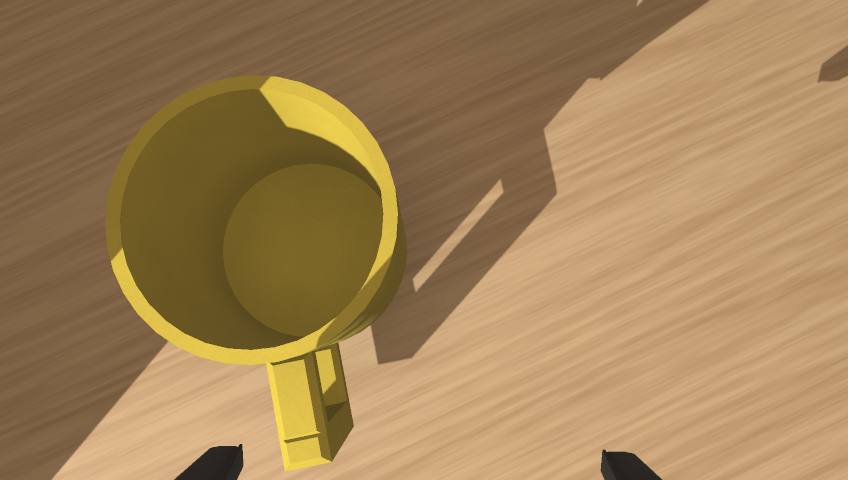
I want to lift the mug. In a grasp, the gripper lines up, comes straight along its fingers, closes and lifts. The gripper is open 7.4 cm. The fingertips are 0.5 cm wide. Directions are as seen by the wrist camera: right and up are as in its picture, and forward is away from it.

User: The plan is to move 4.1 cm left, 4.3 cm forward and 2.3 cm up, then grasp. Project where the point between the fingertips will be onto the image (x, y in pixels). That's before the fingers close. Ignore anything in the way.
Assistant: (271, 320)

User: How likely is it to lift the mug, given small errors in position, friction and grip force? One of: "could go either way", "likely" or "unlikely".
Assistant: likely

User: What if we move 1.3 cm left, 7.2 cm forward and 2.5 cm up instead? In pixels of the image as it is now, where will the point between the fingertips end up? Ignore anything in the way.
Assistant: (381, 304)

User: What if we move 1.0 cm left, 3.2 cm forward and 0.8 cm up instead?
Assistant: (383, 383)
